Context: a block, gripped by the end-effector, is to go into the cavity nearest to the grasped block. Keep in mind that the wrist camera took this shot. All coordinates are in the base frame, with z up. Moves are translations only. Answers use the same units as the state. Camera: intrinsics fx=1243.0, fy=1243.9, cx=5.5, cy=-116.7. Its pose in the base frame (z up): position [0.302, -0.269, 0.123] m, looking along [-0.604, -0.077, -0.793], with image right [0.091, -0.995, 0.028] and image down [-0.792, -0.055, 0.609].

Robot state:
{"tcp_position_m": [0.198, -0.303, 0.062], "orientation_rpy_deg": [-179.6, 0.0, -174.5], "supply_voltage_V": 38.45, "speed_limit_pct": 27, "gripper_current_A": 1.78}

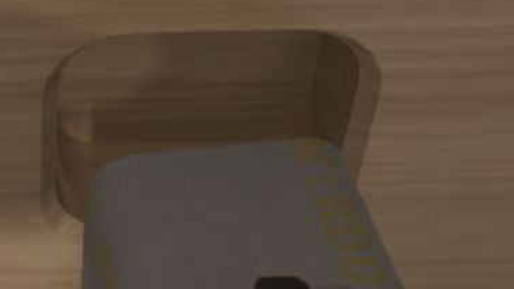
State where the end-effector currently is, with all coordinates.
[0.198, -0.303, 0.062]
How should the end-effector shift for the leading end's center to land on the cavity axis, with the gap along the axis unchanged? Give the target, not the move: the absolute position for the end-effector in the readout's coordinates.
[0.203, -0.303, 0.062]
